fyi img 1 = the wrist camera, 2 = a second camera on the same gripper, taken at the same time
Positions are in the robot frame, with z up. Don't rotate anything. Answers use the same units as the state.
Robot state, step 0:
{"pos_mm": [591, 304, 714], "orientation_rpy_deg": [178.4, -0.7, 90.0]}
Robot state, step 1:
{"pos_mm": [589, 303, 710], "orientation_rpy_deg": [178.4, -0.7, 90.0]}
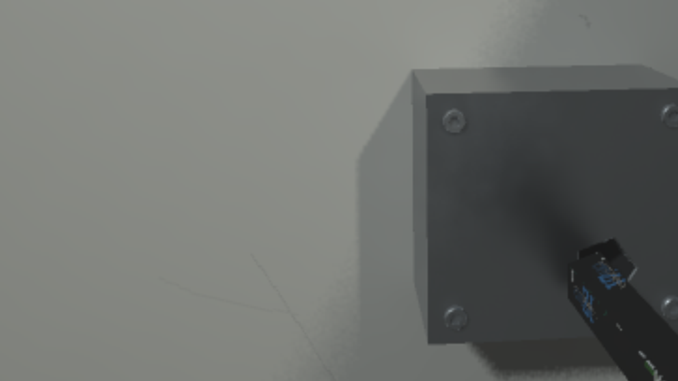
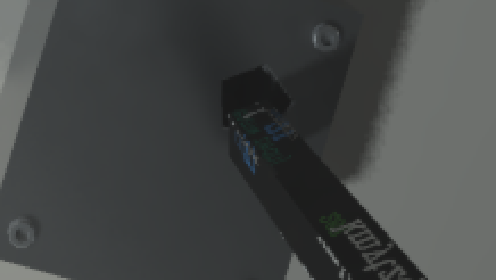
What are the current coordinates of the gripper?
[589, 303, 710]
